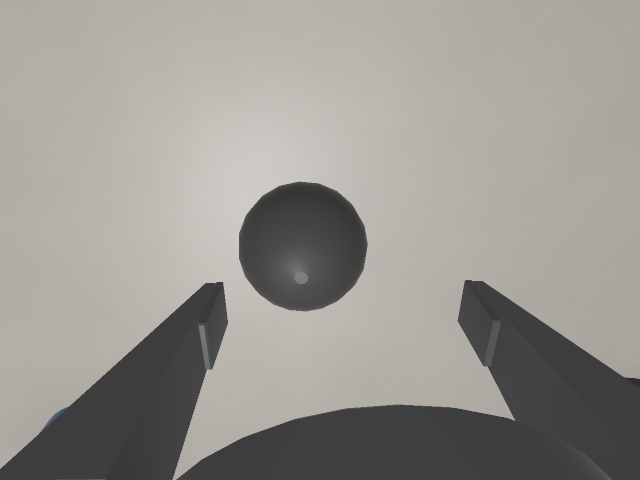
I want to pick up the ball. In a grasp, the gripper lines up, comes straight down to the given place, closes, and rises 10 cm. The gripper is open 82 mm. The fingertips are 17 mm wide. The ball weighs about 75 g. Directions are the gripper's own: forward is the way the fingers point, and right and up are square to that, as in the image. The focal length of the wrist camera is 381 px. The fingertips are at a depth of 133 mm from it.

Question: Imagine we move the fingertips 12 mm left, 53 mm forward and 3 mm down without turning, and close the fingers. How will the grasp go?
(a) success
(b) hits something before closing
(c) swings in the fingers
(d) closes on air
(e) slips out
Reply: a

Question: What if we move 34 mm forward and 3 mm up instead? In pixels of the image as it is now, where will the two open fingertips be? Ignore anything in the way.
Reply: (241, 253) and (434, 251)

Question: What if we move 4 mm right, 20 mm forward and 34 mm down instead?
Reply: (251, 343) and (441, 341)
